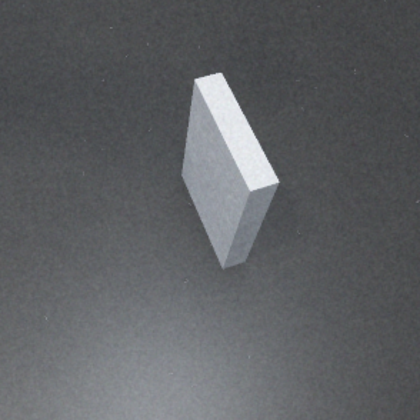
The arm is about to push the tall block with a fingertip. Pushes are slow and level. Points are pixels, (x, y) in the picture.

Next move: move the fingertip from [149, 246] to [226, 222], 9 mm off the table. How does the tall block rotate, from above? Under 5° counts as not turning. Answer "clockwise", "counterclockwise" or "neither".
counterclockwise
